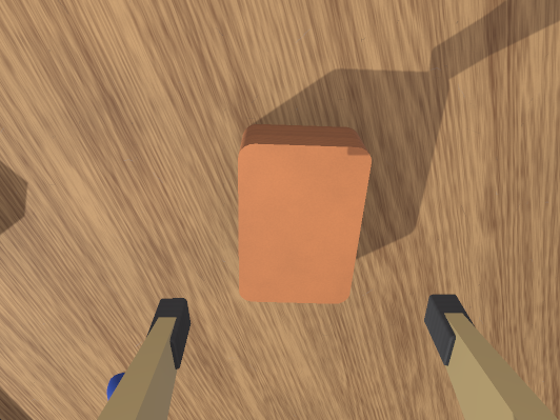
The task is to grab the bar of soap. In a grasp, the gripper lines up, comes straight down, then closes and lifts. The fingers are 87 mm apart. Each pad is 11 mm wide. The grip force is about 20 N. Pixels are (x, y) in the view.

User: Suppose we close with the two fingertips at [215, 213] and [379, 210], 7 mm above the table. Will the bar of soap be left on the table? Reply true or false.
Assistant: false
